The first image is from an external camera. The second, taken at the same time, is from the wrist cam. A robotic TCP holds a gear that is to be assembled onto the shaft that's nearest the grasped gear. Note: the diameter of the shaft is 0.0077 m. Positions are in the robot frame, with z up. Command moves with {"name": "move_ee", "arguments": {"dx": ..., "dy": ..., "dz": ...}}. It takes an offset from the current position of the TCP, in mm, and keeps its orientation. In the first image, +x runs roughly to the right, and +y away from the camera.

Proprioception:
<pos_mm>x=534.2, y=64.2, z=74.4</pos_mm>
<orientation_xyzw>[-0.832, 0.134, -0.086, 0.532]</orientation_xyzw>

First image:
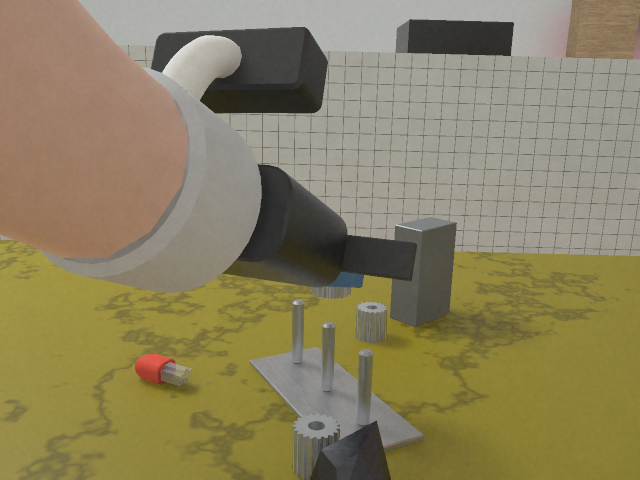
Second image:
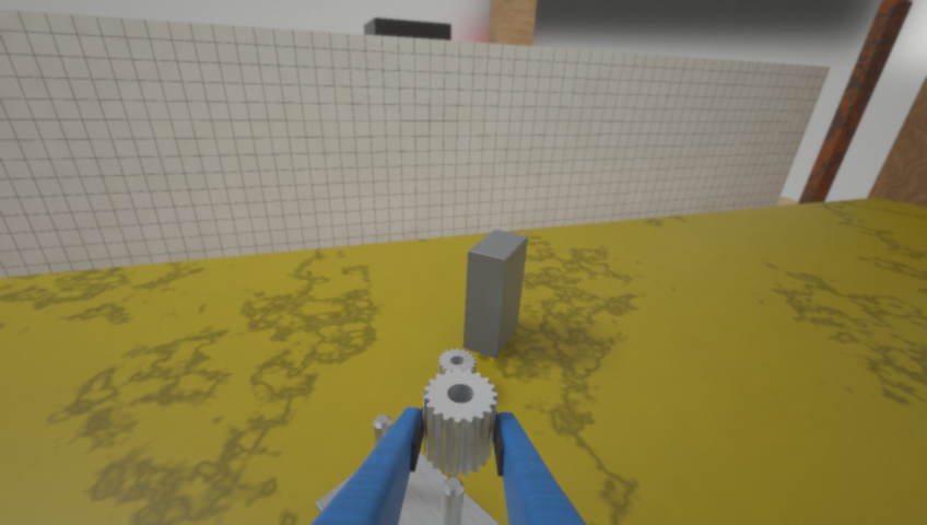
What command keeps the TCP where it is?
{"name": "move_ee", "arguments": {"dx": 0.0, "dy": 0.0, "dz": 0.0}}
